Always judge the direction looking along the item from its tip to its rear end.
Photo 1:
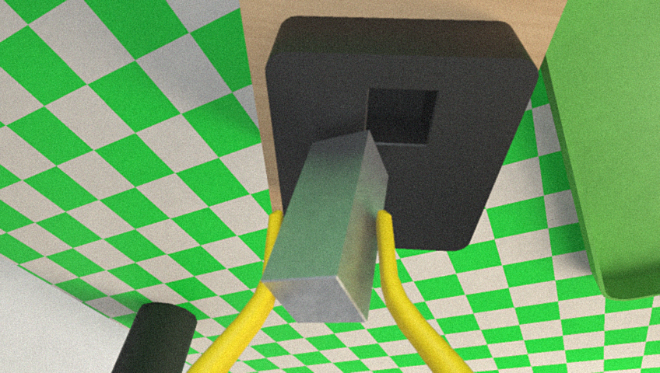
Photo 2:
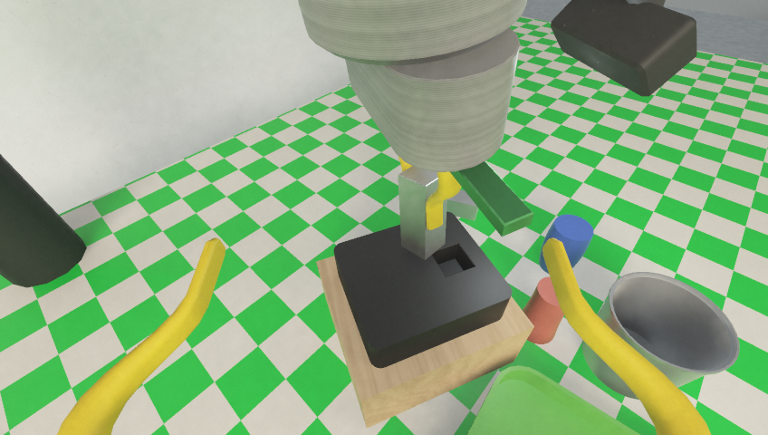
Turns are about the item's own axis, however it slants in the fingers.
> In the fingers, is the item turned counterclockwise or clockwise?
Clockwise
